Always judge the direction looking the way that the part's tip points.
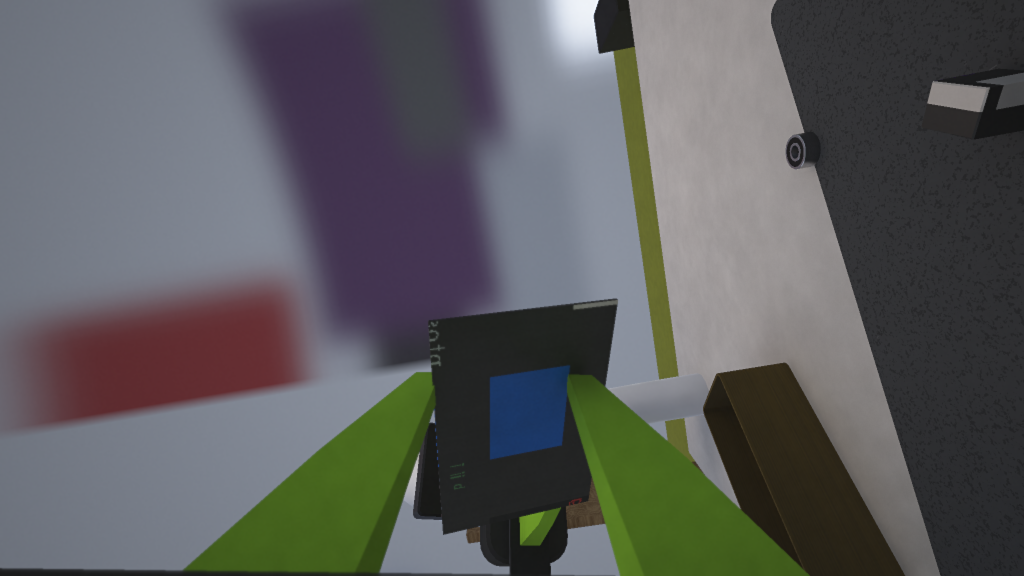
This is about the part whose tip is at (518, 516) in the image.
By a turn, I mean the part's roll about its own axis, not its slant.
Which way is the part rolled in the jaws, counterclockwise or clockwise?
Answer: counterclockwise
